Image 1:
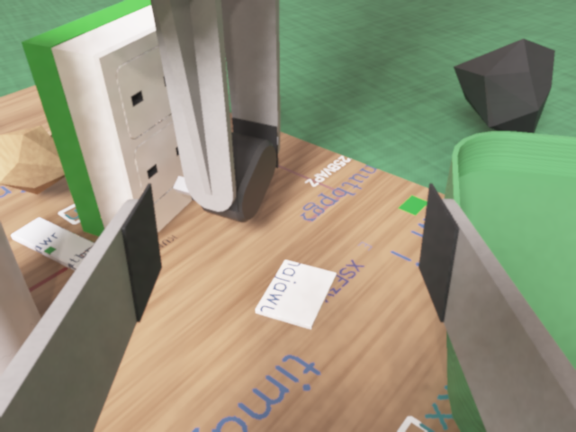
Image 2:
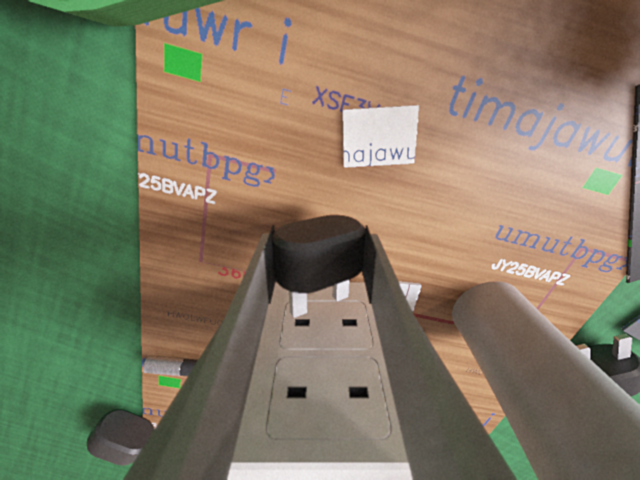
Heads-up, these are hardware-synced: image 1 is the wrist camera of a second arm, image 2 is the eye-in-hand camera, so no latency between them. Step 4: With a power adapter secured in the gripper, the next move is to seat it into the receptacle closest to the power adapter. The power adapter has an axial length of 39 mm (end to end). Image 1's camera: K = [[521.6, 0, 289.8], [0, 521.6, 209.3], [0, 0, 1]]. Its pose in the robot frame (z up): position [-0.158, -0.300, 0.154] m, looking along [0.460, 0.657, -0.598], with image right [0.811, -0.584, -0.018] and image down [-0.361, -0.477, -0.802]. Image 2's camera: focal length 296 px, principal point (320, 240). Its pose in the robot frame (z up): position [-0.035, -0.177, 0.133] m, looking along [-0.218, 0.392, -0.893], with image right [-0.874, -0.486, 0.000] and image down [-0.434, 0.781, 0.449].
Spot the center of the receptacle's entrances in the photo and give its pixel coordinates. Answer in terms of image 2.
(325, 322)
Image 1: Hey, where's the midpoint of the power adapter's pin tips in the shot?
(187, 163)
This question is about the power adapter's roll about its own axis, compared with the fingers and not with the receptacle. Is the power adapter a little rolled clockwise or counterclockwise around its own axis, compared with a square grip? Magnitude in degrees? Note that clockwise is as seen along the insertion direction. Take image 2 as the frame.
31 deg counterclockwise
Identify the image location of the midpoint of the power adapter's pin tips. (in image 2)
(319, 305)
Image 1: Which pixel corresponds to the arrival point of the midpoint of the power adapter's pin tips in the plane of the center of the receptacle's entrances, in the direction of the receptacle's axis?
(170, 159)
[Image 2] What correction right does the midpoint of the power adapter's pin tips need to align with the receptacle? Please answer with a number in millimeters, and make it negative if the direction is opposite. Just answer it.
2.8
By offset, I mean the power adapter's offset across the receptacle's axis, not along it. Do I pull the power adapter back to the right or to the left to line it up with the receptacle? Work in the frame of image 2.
right
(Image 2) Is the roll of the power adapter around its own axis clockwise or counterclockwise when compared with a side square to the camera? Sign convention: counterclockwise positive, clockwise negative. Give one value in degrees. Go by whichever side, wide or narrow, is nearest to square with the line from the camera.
31
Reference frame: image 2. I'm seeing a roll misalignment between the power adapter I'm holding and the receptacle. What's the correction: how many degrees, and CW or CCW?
31° CW
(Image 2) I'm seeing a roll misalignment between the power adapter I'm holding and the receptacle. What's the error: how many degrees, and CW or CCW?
31° CCW
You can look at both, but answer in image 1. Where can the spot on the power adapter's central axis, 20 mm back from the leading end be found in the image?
(223, 173)
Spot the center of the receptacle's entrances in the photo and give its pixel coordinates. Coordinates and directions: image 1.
(166, 159)
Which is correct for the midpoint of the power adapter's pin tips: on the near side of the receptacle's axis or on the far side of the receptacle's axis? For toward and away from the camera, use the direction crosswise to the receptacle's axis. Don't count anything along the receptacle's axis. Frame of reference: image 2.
far side
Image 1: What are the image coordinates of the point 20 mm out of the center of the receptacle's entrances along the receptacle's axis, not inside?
(203, 169)
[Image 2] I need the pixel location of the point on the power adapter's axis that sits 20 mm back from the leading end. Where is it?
(319, 267)
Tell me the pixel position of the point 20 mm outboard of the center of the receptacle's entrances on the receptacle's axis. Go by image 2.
(326, 287)
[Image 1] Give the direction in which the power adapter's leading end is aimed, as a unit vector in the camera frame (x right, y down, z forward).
[-0.91, -0.25, 0.35]
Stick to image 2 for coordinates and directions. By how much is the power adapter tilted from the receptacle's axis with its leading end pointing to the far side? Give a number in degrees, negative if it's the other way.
0
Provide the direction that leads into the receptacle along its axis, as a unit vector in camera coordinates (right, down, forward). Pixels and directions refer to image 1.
[-0.91, -0.24, 0.35]
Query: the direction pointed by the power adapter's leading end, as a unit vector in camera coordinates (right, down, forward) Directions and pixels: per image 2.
[0.00, 0.90, 0.44]
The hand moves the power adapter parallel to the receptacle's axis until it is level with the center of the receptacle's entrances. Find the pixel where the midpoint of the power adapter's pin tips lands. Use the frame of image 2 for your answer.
(319, 320)
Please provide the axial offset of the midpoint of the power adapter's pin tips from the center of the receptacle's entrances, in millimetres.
9.2
